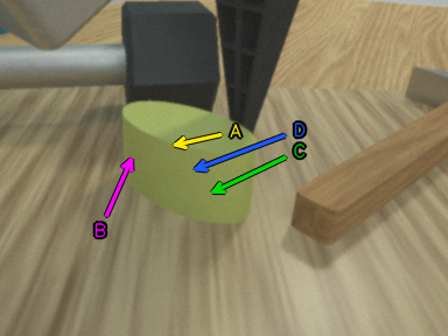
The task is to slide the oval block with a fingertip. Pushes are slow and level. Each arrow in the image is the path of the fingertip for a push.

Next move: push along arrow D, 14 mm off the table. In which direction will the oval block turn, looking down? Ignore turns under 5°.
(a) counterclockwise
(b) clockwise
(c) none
b
